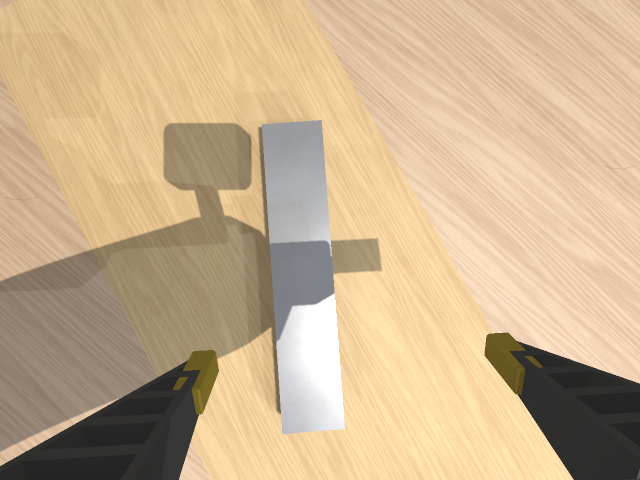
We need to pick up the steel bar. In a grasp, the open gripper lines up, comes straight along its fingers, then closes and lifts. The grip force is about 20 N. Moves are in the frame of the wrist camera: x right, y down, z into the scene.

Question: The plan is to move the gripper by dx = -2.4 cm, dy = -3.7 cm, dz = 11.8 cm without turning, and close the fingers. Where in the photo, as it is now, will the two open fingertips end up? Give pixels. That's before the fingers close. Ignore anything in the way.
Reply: (235, 241) and (363, 234)

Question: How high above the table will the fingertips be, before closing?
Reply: 2.3 cm

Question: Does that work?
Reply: No.

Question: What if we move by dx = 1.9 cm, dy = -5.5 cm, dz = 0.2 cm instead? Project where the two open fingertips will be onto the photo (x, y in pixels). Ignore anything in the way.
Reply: (277, 188) and (539, 174)

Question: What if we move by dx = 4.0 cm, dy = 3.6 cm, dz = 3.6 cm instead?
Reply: (338, 415) and (538, 403)

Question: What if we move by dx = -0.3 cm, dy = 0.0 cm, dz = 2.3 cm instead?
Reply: (228, 339) and (448, 326)

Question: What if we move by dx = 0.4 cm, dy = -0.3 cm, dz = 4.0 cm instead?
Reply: (253, 321) and (449, 310)

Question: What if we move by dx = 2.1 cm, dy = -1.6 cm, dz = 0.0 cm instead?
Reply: (285, 310) and (551, 295)

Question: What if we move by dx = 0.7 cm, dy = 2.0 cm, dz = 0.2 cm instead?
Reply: (241, 422) and (503, 406)

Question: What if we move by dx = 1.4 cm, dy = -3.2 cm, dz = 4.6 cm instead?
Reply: (279, 254) and (466, 244)
